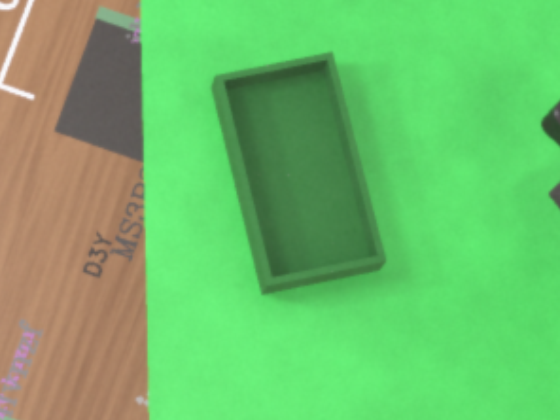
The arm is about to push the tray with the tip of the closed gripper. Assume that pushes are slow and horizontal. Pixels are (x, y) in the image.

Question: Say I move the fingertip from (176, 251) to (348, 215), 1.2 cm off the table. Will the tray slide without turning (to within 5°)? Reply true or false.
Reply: false
